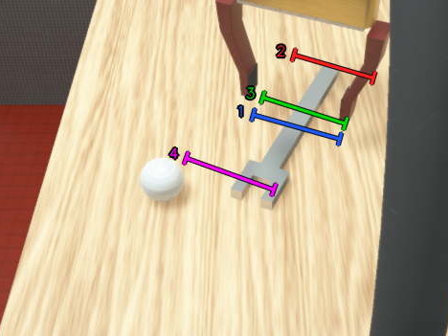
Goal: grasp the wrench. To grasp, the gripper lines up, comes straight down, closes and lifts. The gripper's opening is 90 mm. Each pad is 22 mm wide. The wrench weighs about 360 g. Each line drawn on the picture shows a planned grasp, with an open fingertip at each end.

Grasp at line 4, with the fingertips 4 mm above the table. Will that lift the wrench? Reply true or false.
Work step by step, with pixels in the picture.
Open fingertips: (186, 158) and (273, 189)
Way in: a finger hits the wrench at (275, 182).
Answer: false
